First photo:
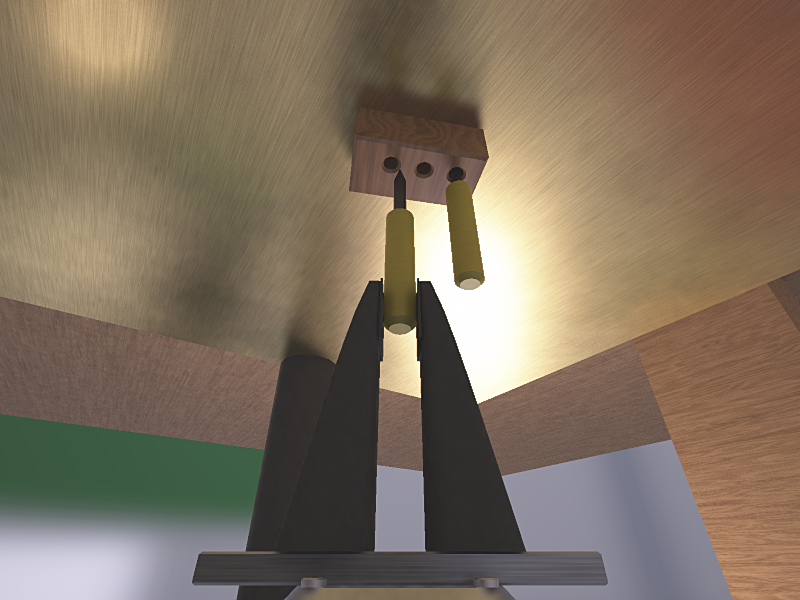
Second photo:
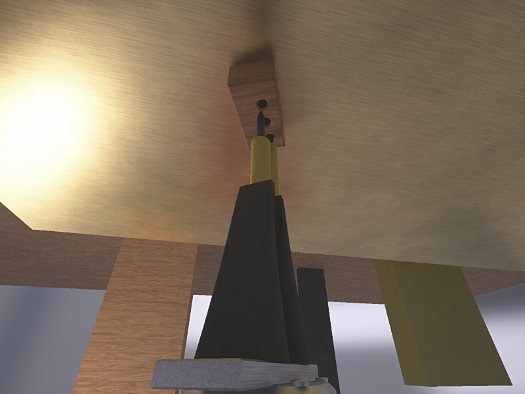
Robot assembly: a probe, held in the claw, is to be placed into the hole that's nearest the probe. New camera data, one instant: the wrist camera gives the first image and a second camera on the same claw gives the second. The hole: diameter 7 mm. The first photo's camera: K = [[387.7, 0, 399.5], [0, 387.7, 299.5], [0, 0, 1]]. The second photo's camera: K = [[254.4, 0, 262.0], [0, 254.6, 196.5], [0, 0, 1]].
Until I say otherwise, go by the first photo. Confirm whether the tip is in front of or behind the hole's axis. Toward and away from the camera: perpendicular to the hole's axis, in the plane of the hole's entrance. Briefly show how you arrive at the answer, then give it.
The first photo: tip at (399, 170), hole at (391, 164)
The second photo: tip at (260, 110), hole at (262, 104)
Let g be the gap along the axis, d the offset away from the first photo's camera, and s the offset to the right in the first photo
s ≈ 4.1 mm
In the first photo it looks 2.2 mm out along the axis: 0.59 g + 0.8 d - 0.01 s = 2.2
In the second photo it looks -1.1 mm across the axis (right is positive): -0.94 d + 0.34 s = -1.1
Solving: g = 0.2 mm, d = 2.7 mm
Answer: Behind
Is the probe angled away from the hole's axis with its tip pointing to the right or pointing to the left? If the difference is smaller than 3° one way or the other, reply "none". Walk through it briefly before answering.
Tip at (399, 170)
50 mm back along its center line: (399, 252)
If it were straight, that would be at (399, 252)
The difference has a component of 0.0 px to the left
At about 2.58 px/mm, that's 0.0 / 2.58 = 0.0 mm
Its tail end leans asin(0.0 / 50) = 0° that way
Answer: none
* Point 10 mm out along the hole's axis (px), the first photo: (390, 179)
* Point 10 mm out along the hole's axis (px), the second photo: (262, 114)
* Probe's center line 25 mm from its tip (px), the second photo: (260, 135)
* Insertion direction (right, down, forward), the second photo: [0.00, -0.83, 0.56]
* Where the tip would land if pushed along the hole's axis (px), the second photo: (260, 110)
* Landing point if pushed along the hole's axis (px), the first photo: (399, 169)
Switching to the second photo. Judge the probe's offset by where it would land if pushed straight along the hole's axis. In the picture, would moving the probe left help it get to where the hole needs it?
No
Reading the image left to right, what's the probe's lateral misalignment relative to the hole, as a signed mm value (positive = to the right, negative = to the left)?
-1.1 mm
